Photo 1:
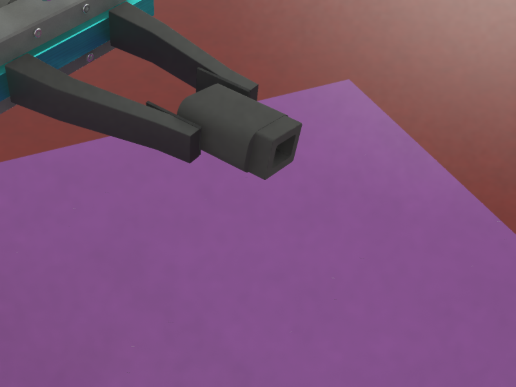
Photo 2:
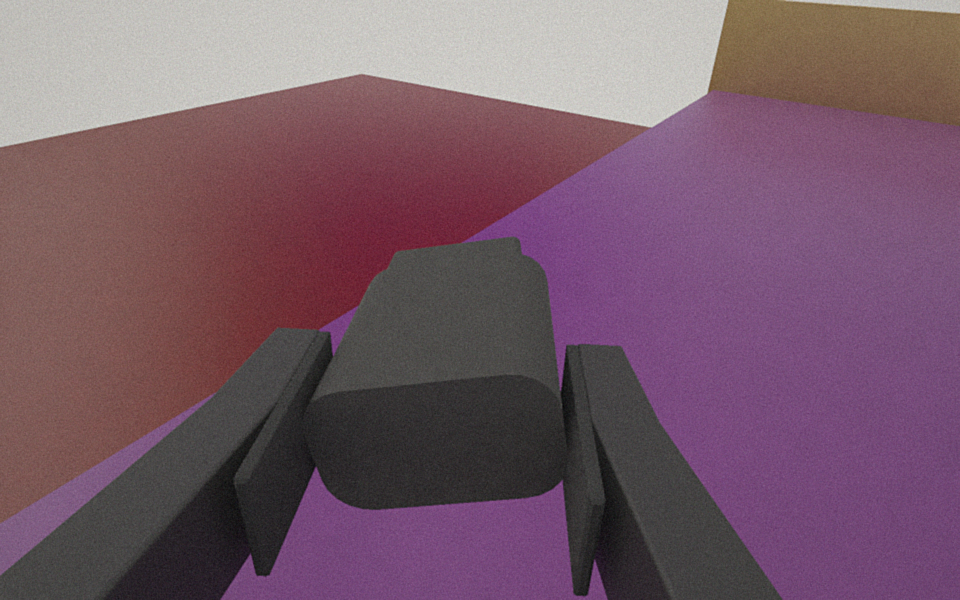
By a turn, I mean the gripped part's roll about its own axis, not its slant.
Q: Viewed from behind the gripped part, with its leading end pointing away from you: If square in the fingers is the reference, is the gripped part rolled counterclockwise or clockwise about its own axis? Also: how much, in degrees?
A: Counterclockwise, 10.9°
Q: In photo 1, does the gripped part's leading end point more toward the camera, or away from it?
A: Toward
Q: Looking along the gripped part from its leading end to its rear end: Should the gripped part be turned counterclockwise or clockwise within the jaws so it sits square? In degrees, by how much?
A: Counterclockwise, 10.9°
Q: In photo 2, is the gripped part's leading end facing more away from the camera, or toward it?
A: Away
